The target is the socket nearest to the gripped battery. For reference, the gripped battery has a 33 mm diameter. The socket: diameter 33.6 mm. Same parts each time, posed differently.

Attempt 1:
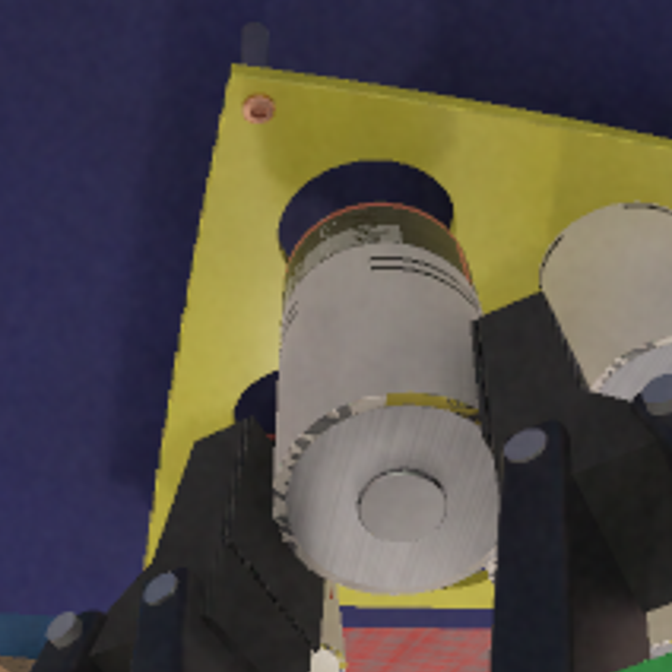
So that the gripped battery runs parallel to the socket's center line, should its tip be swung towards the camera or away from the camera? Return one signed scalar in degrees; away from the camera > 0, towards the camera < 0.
-17

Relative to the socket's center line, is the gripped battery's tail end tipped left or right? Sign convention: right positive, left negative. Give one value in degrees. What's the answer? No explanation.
-2
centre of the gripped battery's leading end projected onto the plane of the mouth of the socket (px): (367, 232)

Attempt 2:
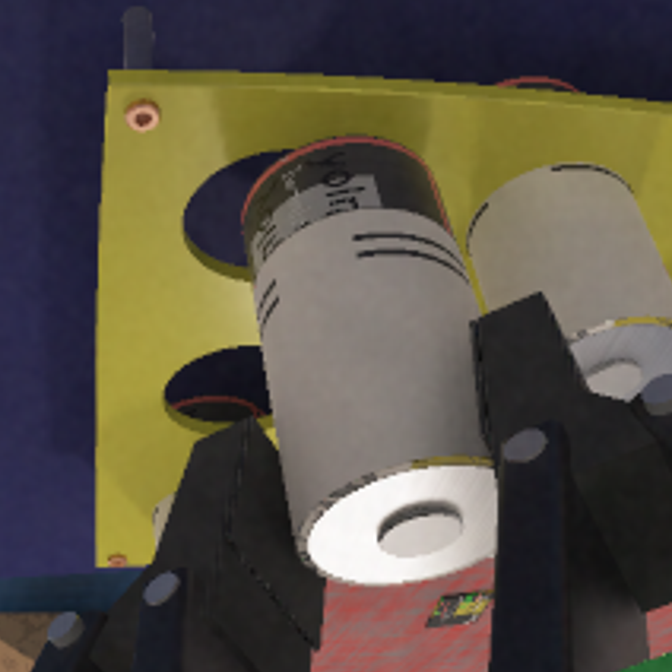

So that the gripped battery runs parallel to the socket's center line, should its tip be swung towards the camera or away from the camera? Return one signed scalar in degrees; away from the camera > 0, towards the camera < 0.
-3
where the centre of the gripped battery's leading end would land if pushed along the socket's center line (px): (333, 182)

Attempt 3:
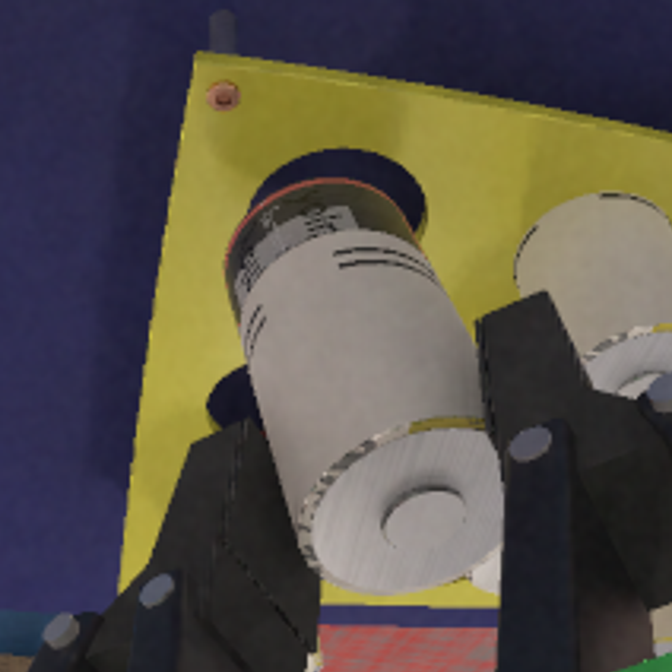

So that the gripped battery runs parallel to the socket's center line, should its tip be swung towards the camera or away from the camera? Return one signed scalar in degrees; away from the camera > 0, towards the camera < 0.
-7

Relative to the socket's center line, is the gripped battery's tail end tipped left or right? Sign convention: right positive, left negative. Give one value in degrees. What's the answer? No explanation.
9
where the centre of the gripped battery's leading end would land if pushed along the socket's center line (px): (312, 209)

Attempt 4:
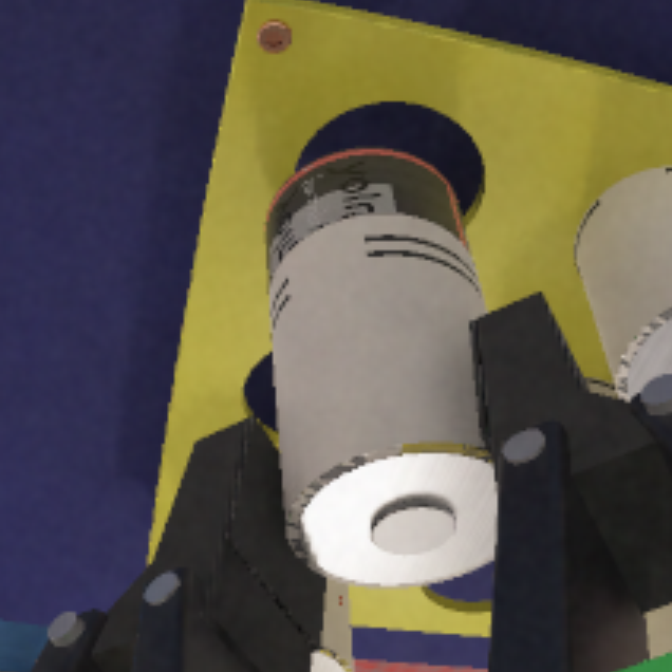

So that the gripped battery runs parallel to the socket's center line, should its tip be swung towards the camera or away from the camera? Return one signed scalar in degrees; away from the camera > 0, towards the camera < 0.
5

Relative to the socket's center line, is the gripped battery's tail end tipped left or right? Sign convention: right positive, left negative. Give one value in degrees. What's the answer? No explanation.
3
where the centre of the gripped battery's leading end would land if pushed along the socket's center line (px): (360, 198)

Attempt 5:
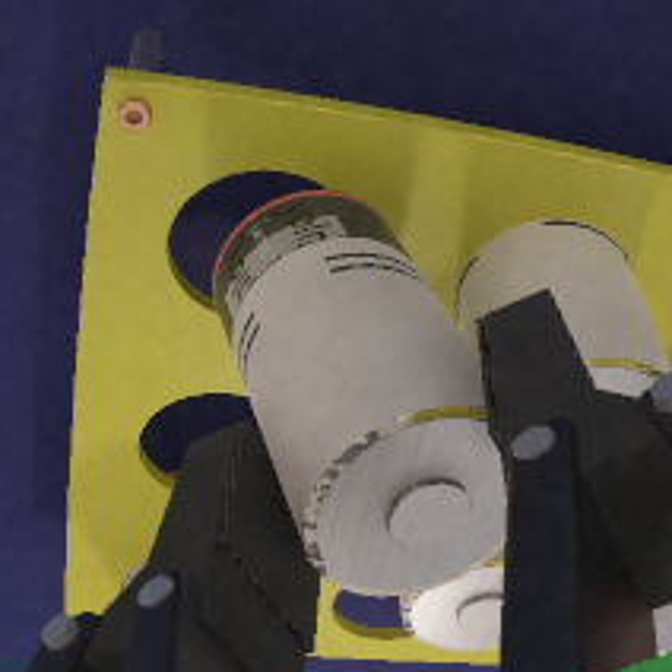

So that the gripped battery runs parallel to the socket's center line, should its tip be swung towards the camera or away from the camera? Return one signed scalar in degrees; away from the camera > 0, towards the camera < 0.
-8

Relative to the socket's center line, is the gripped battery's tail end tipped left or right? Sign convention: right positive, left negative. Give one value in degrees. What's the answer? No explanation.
12
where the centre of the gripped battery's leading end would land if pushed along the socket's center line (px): (305, 259)
